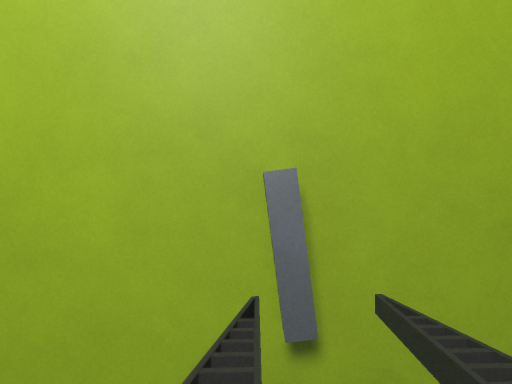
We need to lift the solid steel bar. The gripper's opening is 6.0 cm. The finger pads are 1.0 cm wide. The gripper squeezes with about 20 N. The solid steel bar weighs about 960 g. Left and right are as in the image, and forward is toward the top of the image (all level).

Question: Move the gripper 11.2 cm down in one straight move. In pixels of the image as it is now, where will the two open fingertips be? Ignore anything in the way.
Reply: (257, 254) and (322, 253)

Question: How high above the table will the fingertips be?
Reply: 1.1 cm

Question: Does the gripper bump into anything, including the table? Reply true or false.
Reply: false
